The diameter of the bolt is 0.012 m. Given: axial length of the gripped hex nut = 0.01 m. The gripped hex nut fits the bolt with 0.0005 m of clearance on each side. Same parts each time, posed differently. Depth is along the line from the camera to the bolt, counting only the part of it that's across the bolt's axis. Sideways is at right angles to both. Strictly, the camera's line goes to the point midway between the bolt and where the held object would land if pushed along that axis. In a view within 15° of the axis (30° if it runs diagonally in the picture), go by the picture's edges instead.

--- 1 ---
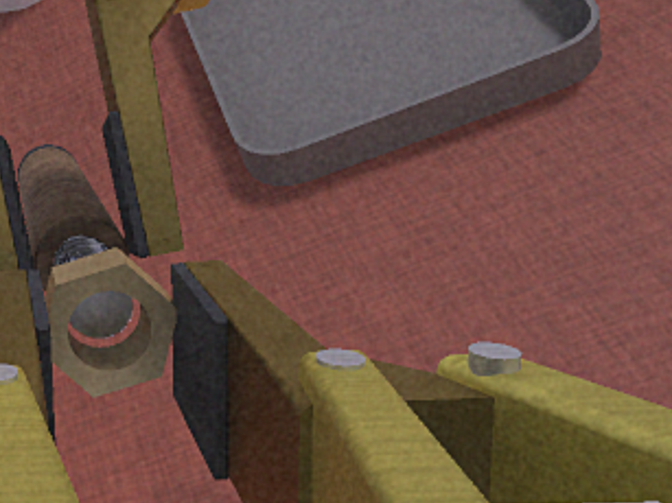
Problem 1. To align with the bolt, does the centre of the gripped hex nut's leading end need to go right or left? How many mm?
0 mm

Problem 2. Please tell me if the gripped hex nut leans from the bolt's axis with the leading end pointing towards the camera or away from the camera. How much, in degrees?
0°

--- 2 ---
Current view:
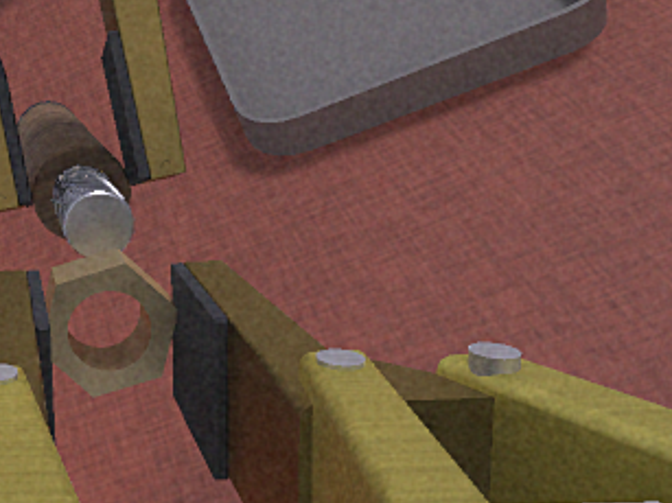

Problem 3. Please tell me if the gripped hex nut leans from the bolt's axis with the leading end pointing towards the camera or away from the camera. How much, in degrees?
0°

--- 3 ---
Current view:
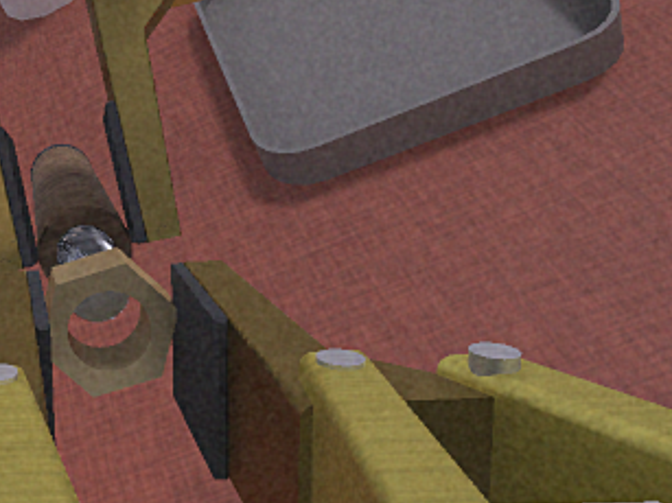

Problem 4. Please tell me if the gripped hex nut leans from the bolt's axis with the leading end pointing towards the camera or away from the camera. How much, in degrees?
Towards, 1°

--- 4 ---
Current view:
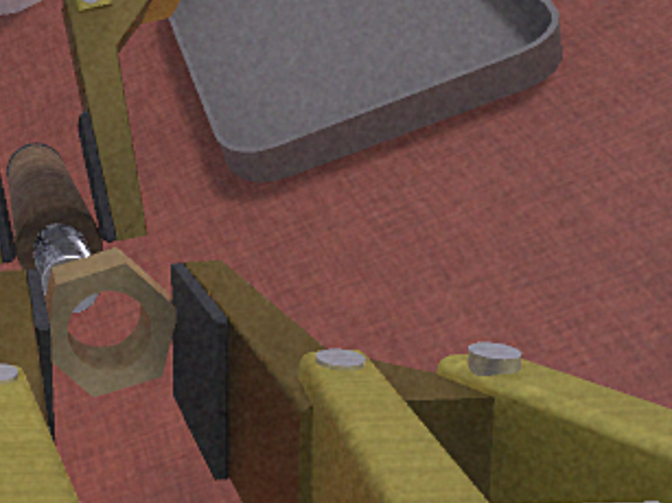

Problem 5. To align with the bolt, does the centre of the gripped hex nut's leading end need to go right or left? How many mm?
Left, 4 mm

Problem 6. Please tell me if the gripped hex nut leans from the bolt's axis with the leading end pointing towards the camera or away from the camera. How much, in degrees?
0°

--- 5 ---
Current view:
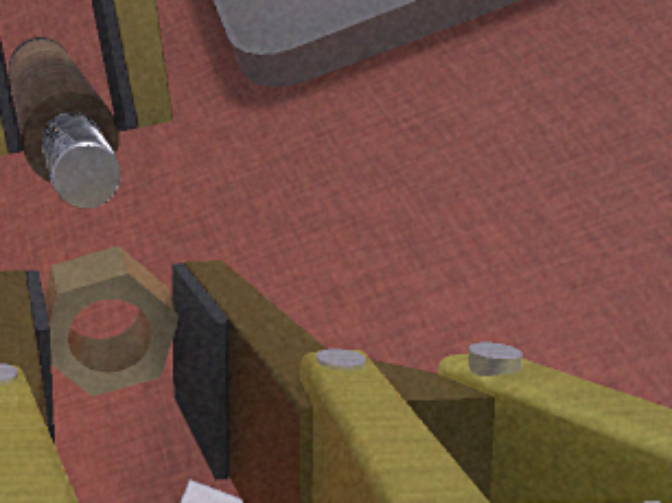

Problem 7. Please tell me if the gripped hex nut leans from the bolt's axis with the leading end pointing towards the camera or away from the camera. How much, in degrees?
Towards, 5°

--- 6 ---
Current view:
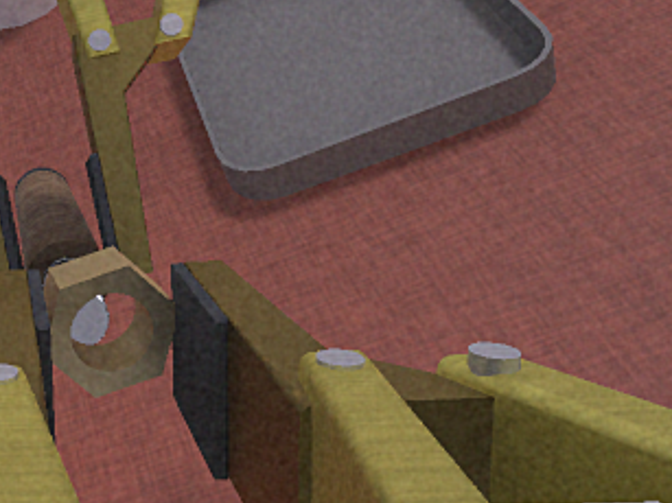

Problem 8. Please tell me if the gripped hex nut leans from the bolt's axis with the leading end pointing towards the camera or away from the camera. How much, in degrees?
Towards, 5°
